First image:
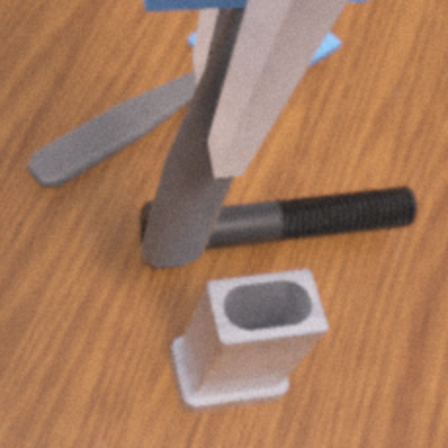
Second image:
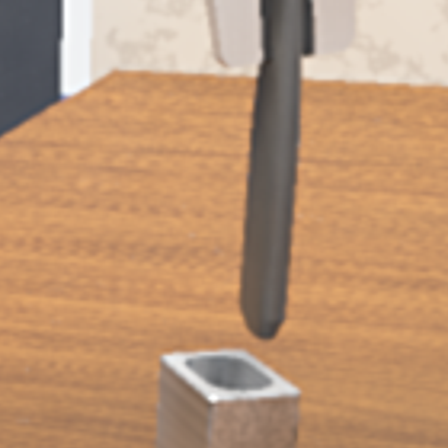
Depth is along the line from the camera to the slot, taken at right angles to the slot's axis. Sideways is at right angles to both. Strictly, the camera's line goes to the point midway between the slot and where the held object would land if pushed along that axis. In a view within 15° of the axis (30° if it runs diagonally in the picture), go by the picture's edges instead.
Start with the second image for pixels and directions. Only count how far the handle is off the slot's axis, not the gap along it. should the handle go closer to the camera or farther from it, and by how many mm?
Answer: closer to the camera, 22.5 mm
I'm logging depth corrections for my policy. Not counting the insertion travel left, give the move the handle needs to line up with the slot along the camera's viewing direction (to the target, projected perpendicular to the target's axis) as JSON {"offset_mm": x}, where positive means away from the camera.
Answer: {"offset_mm": -22.5}
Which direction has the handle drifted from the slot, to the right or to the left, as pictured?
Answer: It has drifted to the right.
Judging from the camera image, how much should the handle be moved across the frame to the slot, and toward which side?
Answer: 4.7 mm toward the left
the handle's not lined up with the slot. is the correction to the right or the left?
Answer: to the left
